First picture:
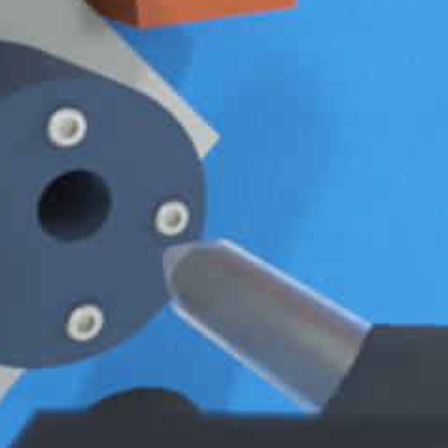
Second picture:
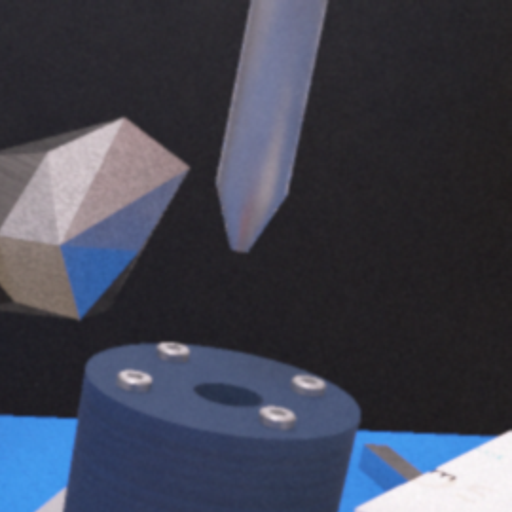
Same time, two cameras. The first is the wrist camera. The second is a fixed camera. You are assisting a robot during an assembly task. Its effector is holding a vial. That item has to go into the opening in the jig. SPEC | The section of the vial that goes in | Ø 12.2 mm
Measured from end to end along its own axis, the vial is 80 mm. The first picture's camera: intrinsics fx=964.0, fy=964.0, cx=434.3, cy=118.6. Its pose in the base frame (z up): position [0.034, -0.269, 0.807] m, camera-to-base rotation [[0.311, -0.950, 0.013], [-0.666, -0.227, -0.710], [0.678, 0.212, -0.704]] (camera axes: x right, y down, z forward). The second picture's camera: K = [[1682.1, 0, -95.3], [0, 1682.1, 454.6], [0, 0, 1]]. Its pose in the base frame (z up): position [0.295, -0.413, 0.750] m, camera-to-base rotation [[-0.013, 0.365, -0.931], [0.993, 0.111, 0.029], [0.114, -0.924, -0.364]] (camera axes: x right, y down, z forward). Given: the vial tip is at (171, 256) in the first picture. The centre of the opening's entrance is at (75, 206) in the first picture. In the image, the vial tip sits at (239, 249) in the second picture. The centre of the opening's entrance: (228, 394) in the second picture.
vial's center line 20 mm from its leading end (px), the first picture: (241, 302)
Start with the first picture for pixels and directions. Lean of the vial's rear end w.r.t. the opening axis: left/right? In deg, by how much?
0.6 deg left
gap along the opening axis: 27.2 mm
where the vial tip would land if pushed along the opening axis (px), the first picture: (94, 206)
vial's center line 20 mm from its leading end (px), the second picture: (261, 136)
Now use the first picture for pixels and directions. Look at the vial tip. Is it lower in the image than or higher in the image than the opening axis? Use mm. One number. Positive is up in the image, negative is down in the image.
-0.9
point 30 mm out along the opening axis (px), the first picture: (160, 262)
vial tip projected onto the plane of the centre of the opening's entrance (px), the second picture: (211, 393)
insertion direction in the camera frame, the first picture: [-0.68, -0.21, 0.70]
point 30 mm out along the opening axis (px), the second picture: (259, 235)
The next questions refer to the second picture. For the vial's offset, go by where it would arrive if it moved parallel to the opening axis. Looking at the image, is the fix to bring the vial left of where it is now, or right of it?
The fix is to bring it right.
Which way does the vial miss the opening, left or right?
left
